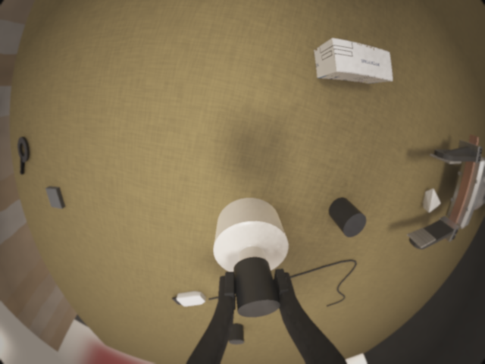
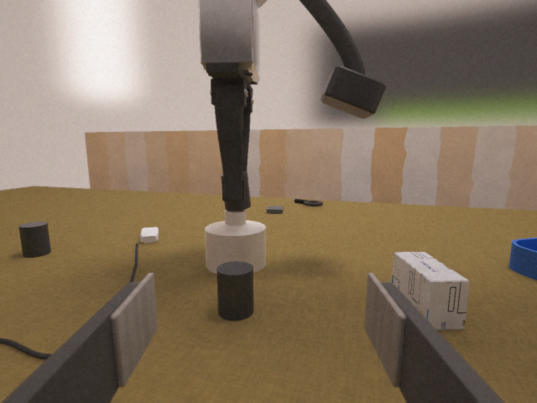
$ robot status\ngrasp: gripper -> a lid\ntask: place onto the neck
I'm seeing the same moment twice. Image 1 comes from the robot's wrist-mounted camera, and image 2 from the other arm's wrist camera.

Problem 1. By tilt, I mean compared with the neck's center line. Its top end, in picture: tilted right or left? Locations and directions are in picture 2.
left

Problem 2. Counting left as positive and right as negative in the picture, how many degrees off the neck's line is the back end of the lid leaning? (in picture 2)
6°

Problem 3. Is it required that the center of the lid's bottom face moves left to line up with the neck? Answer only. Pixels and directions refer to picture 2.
Yes

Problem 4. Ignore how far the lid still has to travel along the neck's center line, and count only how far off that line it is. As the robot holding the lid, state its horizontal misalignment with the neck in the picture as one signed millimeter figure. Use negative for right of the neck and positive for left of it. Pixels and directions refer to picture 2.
-2.5 mm

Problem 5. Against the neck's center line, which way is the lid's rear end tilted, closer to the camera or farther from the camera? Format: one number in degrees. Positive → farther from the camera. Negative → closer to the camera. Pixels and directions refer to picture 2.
-3

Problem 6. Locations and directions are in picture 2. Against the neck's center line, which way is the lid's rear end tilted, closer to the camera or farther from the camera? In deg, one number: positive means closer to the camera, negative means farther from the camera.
3
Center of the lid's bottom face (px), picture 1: (251, 267)
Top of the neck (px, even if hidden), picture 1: (253, 267)
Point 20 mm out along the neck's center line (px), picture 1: (255, 294)
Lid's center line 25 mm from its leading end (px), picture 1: (258, 304)
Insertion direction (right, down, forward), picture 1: [-0.03, -0.36, 0.93]
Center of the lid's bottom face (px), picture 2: (238, 207)
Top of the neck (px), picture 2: (235, 210)
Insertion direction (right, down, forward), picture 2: [0.00, 0.98, 0.18]
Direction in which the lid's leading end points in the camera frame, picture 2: [0.10, 0.97, 0.24]
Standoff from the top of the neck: 2.0 mm
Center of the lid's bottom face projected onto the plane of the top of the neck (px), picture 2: (238, 209)
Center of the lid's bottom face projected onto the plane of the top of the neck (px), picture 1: (251, 265)
